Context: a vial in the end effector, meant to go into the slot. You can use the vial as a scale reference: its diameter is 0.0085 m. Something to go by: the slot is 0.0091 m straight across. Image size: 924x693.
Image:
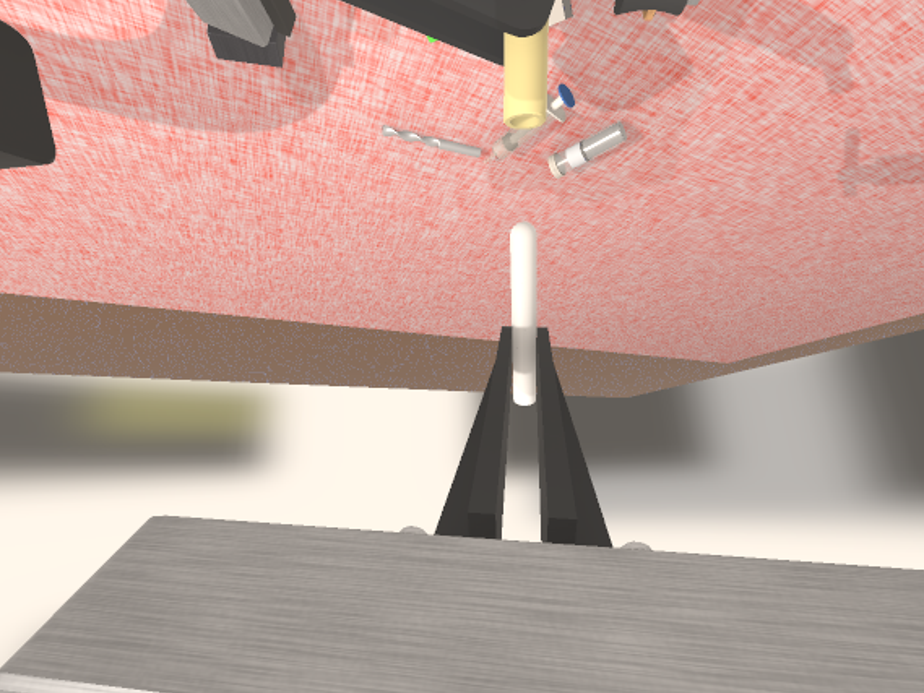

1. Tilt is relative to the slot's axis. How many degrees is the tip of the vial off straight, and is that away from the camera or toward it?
20.4°, toward the camera
